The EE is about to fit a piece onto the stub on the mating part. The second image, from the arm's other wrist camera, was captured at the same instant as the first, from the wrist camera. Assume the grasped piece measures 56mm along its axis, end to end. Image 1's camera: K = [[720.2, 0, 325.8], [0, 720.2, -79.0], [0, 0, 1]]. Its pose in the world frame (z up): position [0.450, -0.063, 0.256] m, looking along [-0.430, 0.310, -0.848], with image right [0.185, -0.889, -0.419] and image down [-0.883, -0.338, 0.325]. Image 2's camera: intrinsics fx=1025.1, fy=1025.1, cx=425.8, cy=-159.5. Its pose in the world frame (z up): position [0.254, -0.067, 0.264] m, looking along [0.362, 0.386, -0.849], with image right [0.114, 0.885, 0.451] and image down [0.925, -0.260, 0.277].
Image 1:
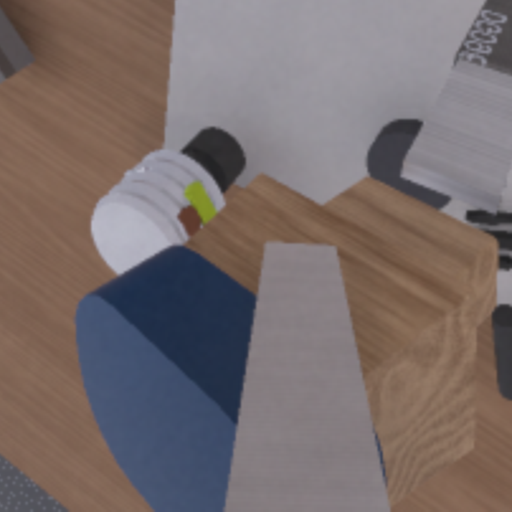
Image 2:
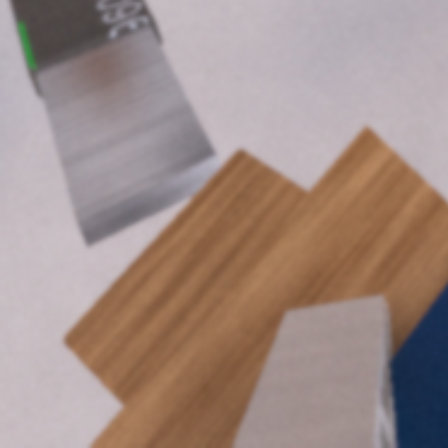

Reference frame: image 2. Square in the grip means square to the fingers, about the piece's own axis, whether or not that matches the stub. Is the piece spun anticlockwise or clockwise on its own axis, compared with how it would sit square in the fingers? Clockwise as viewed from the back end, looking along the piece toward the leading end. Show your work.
Across its leading end, its midline runs from (88,367) to (261,176)
Square in the fingers, that would run from (77,351) to (269,192)
So it's rolled about 13° anticlockwise
Final answer: anticlockwise
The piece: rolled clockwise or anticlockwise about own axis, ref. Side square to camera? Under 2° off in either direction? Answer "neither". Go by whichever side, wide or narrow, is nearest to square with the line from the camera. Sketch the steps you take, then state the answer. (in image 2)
Across its leading end, its midline runs from (88,367) to (261,176)
Square to the camera, that would run from (96,374) to (255,168)
So it's rolled about 7° clockwise
Final answer: clockwise
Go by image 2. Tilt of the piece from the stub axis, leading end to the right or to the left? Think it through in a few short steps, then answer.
Leading end at (179,266)
10 mm back along its center line: (227,305)
If it were straight, that would be at (201,320)
The difference has a component of 30.2 px to the right
At about 9.09 px/mm, that's 30.2 / 9.09 = 3.3 mm
Its back end leans asin(3.3 / 10) = 19° that way, so its leading end points to the left
Final answer: left
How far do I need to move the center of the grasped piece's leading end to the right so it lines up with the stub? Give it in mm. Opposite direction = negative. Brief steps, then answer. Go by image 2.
Leading end at (179,266), stub at (153,200)
Gap along the axis ≈ 14.5 mm
Pushed straight on, it lands at (153,200)
Its miss has a component of 0.3 px to the right
Scale that way ≈ 7.81 px/mm
Offset = 0.3 / 7.81 = 0.0 mm
Final answer: 0.0
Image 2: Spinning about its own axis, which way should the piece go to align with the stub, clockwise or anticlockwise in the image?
It should go clockwise.
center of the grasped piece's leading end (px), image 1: (427,237)
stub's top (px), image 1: (449,186)
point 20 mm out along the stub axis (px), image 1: (417,259)
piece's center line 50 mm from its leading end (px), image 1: (206,419)
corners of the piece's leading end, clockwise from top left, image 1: (365,173), (499,237), (497,309), (366,236)
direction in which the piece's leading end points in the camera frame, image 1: [0.69, -0.18, 0.70]
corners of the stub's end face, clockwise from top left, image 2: (76,222), (217,154), (226,179), (87,247)
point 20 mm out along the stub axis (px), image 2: (191,295)
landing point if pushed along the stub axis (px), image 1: (449,186)
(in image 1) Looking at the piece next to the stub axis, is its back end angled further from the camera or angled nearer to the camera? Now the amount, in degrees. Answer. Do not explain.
0°
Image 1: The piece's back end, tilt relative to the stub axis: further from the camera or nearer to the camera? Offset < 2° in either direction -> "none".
none
